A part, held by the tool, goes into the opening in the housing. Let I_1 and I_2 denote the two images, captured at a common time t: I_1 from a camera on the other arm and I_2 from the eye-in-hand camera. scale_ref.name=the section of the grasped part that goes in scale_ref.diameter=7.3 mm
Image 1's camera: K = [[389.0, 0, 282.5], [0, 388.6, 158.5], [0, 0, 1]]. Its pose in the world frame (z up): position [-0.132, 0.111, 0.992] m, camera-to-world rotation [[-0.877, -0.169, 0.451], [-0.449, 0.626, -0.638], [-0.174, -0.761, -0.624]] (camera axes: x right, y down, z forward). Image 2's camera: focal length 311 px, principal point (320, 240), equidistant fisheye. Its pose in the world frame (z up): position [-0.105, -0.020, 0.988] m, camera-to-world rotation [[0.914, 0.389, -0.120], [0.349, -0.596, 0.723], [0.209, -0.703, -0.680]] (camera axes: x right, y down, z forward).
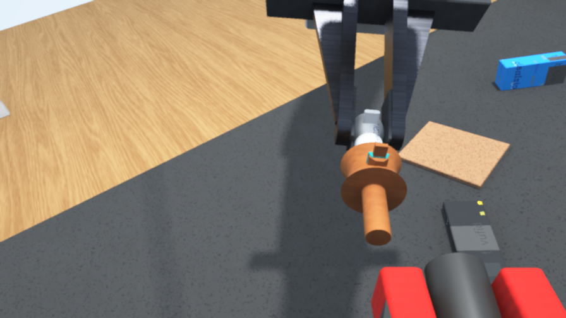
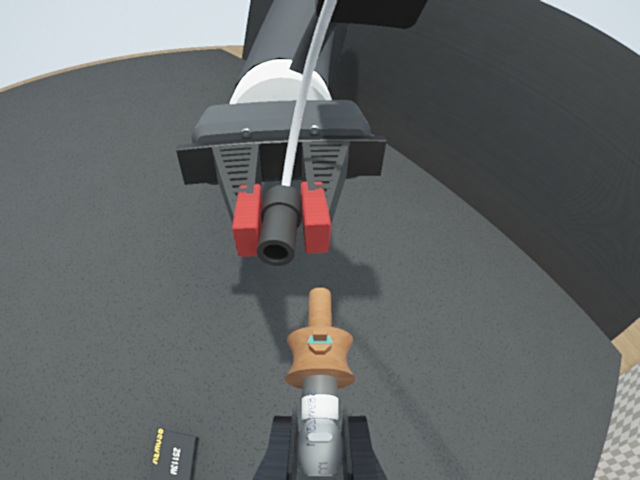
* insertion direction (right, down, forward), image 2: [0.01, -0.69, 0.72]
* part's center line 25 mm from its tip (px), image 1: (371, 177)
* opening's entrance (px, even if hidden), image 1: (454, 269)
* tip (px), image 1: (378, 237)
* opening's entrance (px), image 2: (275, 253)
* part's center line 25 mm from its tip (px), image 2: (320, 362)
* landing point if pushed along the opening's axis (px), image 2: (320, 266)
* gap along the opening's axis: 12 mm
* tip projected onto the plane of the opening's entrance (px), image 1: (381, 277)

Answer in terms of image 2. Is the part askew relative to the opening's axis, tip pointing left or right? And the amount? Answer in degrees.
0.6 degrees left
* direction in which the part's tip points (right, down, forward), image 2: [0.00, -0.71, 0.70]
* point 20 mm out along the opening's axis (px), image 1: (438, 207)
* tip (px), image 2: (320, 293)

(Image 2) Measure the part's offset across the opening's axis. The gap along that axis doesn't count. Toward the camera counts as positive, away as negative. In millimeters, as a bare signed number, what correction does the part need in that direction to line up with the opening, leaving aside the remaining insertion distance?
5

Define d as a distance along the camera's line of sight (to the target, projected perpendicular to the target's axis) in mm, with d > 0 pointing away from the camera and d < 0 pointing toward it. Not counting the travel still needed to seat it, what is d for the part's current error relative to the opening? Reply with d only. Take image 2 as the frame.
5
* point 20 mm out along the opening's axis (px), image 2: (268, 300)
